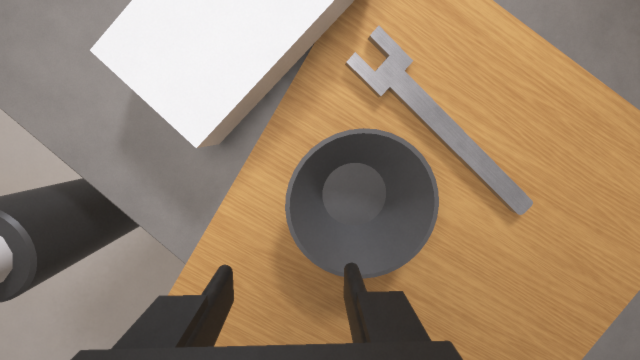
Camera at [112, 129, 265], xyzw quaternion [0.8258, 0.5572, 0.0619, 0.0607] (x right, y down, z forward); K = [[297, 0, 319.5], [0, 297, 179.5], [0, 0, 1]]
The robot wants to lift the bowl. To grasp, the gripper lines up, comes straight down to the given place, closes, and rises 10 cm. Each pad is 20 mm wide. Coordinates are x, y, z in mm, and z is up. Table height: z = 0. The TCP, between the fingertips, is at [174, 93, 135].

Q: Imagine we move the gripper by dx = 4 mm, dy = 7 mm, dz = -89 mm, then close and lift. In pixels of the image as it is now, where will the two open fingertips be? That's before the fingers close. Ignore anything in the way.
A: [273, 224] and [340, 224]

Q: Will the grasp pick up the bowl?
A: No.

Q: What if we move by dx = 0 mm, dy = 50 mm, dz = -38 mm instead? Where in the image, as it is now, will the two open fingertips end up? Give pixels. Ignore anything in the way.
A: [328, 219] and [414, 218]

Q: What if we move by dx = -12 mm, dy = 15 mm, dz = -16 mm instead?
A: [259, 236] and [358, 234]

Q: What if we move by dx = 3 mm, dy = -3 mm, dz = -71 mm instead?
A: [258, 236] and [330, 235]

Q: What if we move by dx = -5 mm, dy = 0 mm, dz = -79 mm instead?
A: [258, 222] and [329, 221]
